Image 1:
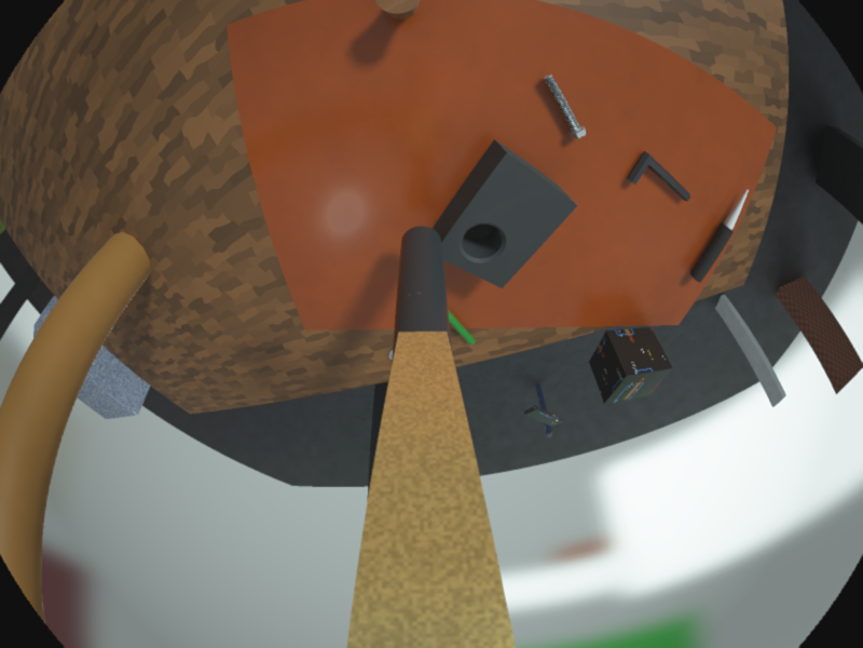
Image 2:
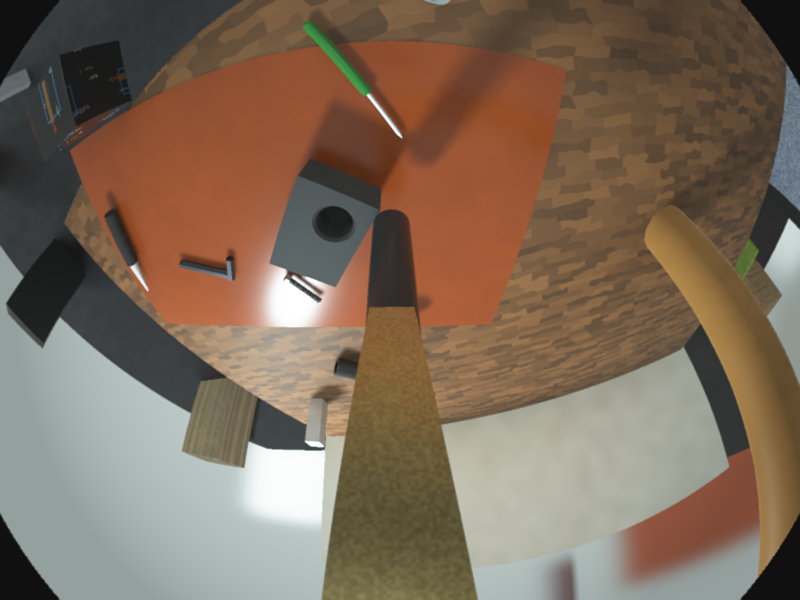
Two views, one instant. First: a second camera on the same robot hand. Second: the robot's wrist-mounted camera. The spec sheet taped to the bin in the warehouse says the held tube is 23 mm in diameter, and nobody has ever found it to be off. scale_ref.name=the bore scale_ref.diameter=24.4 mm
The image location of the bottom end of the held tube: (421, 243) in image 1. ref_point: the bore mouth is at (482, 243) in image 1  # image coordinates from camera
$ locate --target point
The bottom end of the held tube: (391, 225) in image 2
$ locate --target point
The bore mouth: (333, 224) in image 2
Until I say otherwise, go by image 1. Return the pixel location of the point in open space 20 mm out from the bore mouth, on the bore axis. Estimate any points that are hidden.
(488, 263)
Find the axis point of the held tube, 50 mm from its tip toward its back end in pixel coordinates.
(421, 303)
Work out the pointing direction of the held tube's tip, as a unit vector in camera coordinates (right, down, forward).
[-0.03, -0.74, 0.68]
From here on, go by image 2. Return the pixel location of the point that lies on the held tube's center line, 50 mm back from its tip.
(392, 280)
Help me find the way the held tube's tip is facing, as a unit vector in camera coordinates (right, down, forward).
[-0.03, -0.74, 0.68]
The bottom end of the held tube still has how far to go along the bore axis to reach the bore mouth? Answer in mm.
1.6 mm
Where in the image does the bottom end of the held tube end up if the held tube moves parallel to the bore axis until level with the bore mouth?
(391, 223)
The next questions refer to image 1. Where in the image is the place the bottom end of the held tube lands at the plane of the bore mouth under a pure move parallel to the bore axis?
(421, 241)
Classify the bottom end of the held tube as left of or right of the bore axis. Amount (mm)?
Left, 35.3 mm
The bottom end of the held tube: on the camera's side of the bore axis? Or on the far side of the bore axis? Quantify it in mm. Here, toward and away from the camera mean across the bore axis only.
Camera's side, 7.7 mm
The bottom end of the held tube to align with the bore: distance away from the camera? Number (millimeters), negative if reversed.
+7.7
